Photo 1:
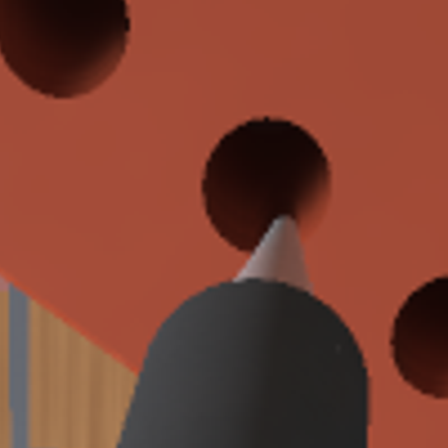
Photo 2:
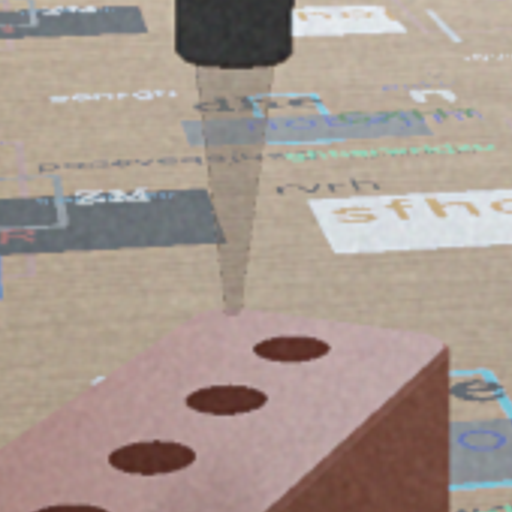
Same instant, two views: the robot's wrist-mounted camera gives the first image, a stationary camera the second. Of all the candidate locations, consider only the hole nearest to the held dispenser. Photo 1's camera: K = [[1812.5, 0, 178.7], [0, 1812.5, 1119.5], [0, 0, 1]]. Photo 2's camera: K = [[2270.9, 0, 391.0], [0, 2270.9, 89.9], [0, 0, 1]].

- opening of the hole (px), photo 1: (267, 188)
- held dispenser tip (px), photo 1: (284, 230)
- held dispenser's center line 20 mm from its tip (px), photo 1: (267, 327)
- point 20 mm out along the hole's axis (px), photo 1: (264, 283)
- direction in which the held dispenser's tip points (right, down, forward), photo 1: [0.10, -0.68, 0.73]
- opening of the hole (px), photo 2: (226, 399)
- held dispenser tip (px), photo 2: (233, 313)
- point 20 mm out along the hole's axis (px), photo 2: (223, 246)
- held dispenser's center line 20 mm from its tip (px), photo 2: (234, 153)
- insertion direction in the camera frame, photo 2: [0.00, 0.97, 0.24]
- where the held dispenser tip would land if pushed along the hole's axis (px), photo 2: (234, 403)
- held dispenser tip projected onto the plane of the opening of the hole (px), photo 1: (284, 178)
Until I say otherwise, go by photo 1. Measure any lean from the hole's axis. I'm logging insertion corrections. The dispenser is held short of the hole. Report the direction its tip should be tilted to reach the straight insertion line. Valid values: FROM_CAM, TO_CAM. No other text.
TO_CAM
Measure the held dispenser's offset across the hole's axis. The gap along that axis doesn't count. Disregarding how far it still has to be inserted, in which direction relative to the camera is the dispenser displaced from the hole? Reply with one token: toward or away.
toward
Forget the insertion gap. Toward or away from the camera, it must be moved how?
Away from the camera
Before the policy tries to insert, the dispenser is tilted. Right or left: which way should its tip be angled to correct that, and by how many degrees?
Left, 3 degrees
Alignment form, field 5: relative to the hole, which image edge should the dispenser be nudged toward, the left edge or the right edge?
Left edge
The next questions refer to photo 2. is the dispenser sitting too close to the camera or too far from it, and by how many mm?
too close to the camera, 1.2 mm
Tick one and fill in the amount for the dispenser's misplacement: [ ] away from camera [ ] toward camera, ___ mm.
Toward camera, 1.2 mm
